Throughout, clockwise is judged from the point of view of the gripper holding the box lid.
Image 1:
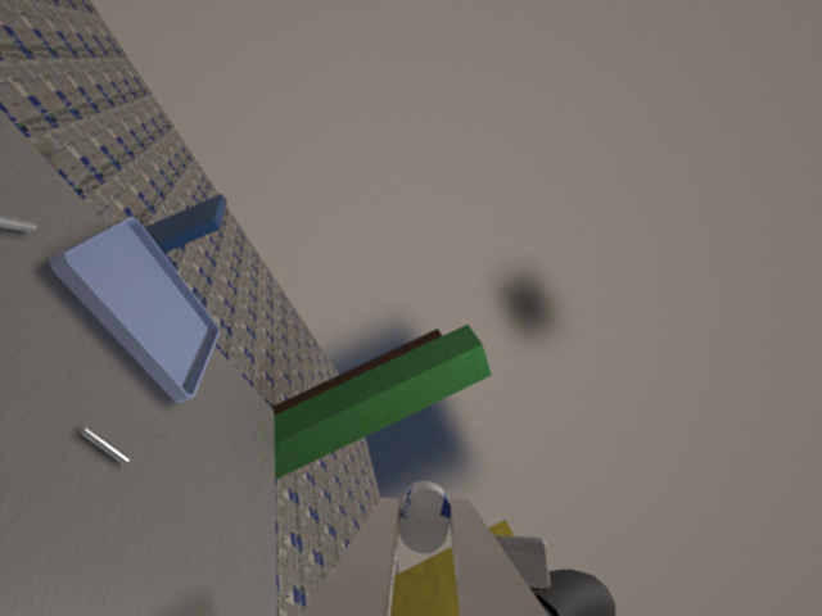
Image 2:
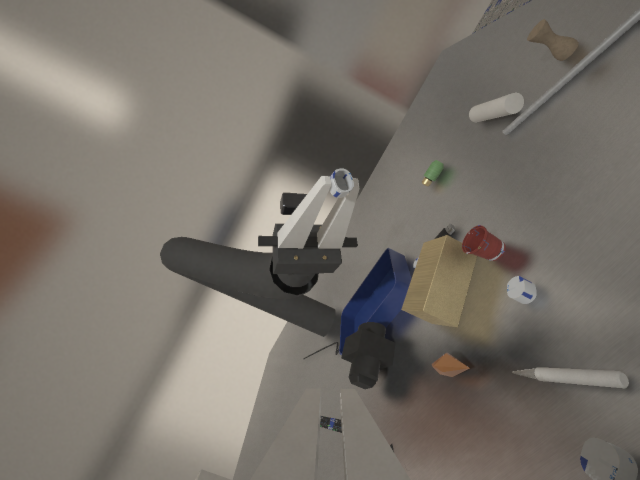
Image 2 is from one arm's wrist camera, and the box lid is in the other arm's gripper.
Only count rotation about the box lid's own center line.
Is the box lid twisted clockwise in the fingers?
yes
